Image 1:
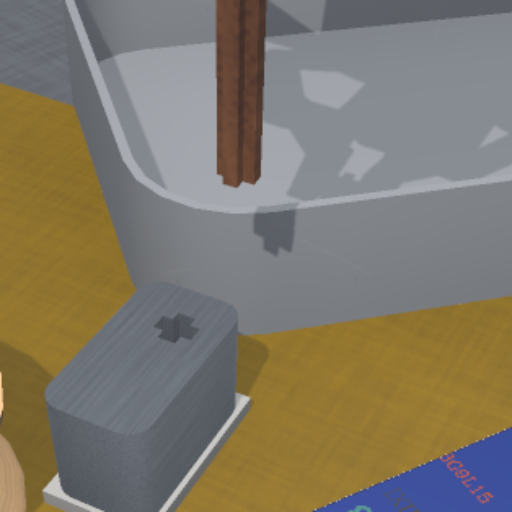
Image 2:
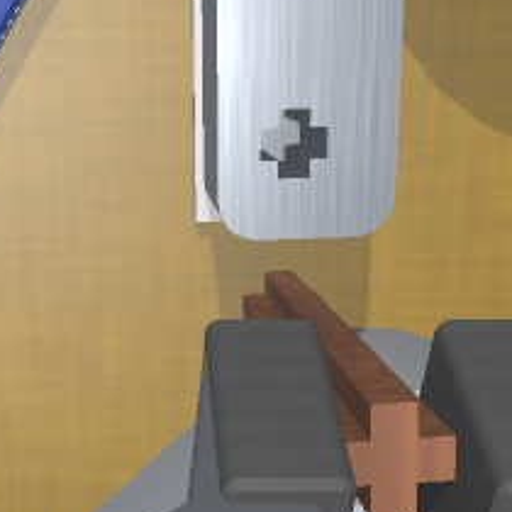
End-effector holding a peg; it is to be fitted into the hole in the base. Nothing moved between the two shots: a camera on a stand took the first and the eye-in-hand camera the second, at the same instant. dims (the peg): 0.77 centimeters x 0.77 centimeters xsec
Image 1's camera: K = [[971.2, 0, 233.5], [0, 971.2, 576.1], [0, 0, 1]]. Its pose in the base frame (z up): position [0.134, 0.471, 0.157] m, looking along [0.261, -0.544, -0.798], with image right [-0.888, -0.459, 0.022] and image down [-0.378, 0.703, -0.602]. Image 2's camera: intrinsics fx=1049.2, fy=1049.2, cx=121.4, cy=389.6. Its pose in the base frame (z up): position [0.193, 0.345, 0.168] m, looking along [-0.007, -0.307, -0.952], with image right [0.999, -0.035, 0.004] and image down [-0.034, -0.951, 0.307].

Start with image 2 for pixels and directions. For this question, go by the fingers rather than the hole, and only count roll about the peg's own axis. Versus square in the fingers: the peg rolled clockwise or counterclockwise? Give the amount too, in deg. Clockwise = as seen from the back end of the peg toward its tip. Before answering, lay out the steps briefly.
Across its tip, its midline runs from (243, 308) to (313, 303)
Square in the fingers, that would run from (243, 305) to (313, 305)
So it's rolled about 4° counterclockwise
Answer: Counterclockwise, 4 degrees

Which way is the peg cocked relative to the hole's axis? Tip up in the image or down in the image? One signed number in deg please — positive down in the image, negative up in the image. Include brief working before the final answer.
Tip at (278, 305)
50 mm back along its center line: (392, 459)
If it were straight, that would be at (393, 487)
The difference has a component of 27.3 px up in the image
At about 14.68 px/mm, that's 27.3 / 14.68 = 1.9 mm
Its back end leans asin(1.9 / 50) = 2° that way, so its tip points down in the image
Answer: 2

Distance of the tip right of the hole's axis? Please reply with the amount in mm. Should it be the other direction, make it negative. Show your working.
Tip at (278, 305), hole at (294, 143)
Gap along the axis ≈ 27.6 mm
Pushed straight in, it lands at (248, 258)
Its miss has a component of 40.8 px left
Scale that way ≈ 7.58 px/mm
Offset = 40.8 / 7.58 = 5.4 mm
Answer: -5.4

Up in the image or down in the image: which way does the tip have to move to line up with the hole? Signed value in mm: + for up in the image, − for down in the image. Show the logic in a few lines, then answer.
Tip at (278, 305), hole at (294, 143)
Gap along the axis ≈ 27.6 mm
Pushed straight in, it lands at (248, 258)
Its miss has a component of 114.5 px down in the image
Scale that way ≈ 7.64 px/mm
Offset = 114.5 / 7.64 = 15.0 mm
Answer: 15.0

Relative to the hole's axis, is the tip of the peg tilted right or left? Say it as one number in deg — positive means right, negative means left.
0

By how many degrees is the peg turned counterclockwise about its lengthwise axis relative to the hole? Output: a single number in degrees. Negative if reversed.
2

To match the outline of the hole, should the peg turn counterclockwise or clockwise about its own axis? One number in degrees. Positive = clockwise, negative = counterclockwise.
2

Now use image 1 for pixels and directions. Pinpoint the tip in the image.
(238, 175)

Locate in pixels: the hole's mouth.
(176, 327)

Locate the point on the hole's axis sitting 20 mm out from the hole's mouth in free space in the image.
(174, 242)

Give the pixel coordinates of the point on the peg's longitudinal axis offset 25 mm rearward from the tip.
(240, 39)

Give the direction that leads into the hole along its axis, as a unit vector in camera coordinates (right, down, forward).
[-0.02, 0.60, 0.80]

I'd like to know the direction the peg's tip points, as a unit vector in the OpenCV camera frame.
[-0.01, 0.57, 0.82]

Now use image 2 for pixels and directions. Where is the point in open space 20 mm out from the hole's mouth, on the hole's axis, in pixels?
(322, 158)

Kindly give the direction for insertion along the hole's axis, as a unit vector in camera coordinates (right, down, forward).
[0.00, -0.31, 0.95]

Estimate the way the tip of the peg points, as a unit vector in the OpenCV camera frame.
[0.00, -0.27, 0.96]

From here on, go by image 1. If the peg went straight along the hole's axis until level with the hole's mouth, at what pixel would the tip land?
(235, 297)

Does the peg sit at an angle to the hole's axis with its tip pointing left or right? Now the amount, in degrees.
Right, 1 degree

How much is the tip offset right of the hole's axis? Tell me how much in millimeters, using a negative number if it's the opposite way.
12.2

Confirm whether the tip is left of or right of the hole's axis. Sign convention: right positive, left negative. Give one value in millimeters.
12.2
